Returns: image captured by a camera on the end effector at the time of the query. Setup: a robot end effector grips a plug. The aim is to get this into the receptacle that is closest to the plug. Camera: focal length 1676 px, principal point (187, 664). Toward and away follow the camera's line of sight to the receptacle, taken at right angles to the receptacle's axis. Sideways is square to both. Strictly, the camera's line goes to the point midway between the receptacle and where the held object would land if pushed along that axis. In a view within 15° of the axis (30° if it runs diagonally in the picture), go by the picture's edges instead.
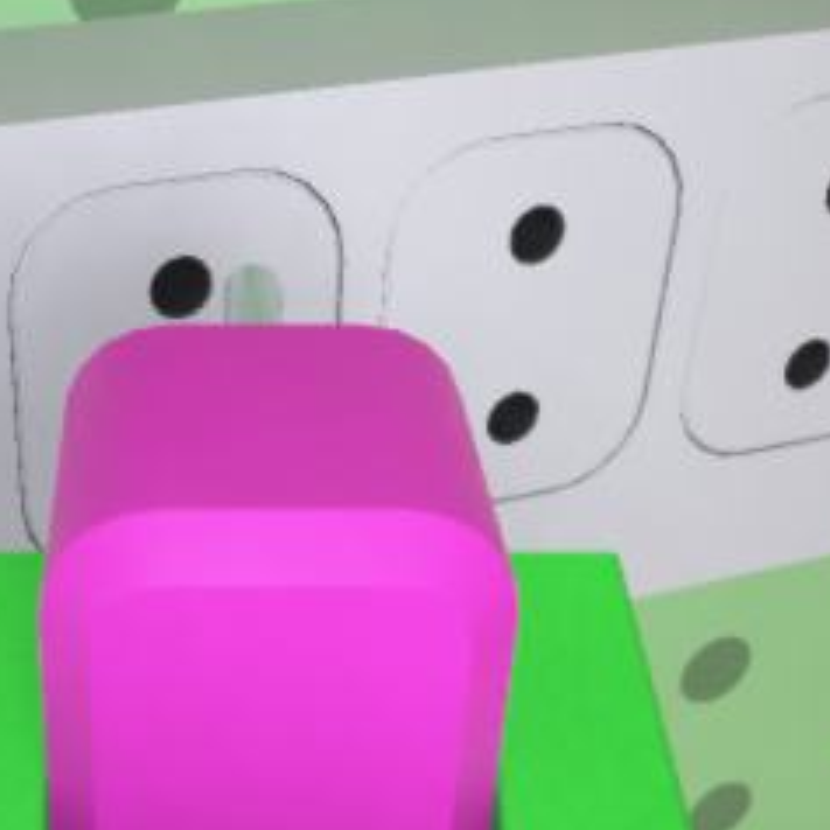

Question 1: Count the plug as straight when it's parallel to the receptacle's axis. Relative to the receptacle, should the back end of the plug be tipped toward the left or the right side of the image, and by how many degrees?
Toward the right side, 16 degrees

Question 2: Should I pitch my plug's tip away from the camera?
No.

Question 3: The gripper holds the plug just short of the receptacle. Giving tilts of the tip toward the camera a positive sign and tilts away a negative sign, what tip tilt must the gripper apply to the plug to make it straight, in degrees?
+12°

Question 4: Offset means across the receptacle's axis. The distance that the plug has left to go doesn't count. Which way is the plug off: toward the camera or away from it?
Toward the camera, 7 mm.

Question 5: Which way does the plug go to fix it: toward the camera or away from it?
Away from the camera, 7 mm.

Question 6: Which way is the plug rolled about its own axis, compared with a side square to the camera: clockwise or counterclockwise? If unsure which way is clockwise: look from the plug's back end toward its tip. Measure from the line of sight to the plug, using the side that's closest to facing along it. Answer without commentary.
clockwise

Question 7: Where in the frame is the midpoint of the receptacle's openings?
(181, 386)

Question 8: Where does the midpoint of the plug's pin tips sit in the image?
(249, 402)

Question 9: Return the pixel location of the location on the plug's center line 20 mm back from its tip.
(258, 535)

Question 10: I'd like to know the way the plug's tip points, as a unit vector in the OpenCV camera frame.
[0.00, -0.59, 0.81]

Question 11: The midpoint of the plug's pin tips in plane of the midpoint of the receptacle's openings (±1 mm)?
no

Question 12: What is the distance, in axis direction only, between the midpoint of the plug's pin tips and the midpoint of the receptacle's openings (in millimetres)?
19

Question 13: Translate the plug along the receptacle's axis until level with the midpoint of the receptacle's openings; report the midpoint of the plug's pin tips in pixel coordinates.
(169, 306)

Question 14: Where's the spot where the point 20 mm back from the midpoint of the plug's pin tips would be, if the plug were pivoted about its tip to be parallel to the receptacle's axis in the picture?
(355, 529)
